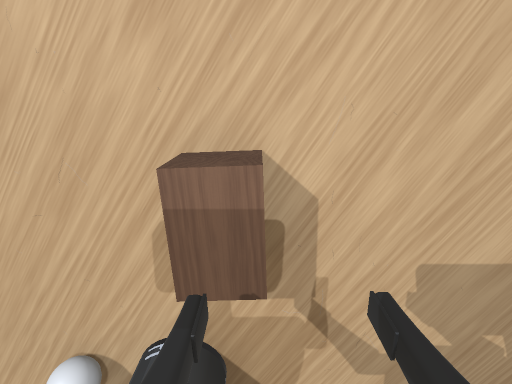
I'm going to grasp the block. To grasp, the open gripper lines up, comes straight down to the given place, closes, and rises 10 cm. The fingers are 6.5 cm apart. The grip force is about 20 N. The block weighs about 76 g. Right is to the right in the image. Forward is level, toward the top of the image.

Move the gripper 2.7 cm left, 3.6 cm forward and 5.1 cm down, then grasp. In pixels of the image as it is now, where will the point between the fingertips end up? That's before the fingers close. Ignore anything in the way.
[230, 184]

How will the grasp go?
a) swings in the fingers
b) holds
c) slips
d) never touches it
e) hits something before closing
b

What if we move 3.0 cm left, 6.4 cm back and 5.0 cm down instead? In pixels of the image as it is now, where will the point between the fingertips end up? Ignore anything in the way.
[230, 330]

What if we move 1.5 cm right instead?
[325, 304]

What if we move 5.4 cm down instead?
[278, 241]

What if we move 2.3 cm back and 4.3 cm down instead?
[278, 284]
